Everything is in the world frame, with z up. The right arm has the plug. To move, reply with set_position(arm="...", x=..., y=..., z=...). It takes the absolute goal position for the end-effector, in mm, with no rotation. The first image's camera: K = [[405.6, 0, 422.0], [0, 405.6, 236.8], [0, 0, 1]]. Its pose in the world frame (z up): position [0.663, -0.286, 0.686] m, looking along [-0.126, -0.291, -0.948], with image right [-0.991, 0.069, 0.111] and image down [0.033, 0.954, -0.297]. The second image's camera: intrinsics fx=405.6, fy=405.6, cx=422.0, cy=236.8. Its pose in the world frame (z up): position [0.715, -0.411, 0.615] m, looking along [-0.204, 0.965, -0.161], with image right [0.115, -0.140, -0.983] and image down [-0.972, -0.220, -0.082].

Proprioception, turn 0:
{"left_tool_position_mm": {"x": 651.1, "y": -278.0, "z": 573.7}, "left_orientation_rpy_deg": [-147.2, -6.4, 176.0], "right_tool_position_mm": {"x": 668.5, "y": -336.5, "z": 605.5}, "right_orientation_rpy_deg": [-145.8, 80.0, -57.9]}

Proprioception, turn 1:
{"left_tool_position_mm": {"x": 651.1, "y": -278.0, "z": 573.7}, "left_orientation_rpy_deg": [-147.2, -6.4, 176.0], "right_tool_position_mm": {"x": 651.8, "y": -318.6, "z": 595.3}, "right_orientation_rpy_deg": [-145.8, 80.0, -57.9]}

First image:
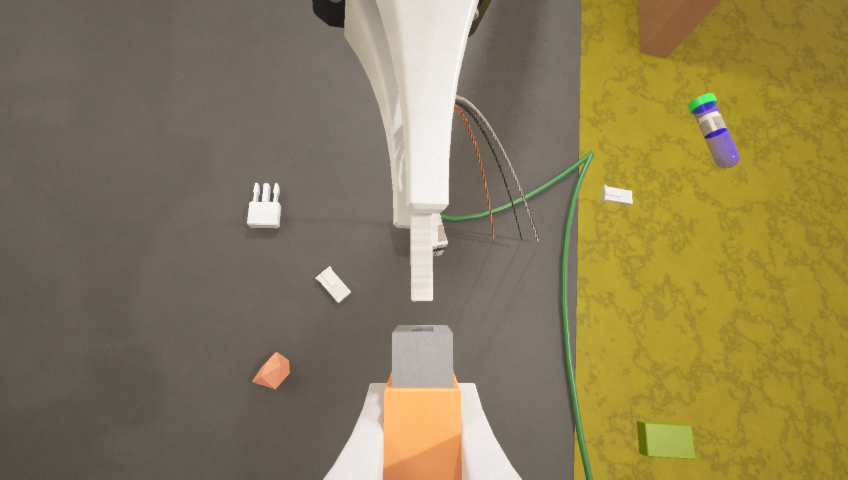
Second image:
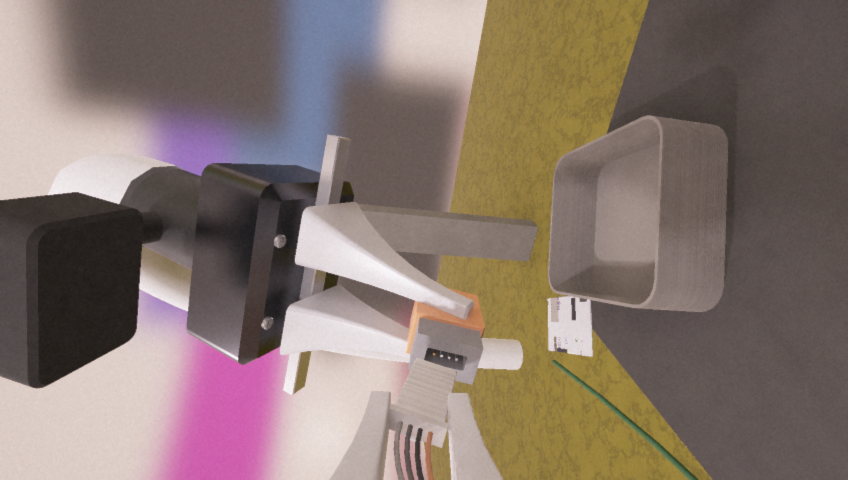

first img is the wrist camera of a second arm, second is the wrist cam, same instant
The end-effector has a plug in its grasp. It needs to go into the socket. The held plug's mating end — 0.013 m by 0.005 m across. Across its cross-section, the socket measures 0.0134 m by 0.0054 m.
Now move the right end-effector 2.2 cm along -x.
set_position(arm="right", x=629.8, y=-318.6, z=595.3)
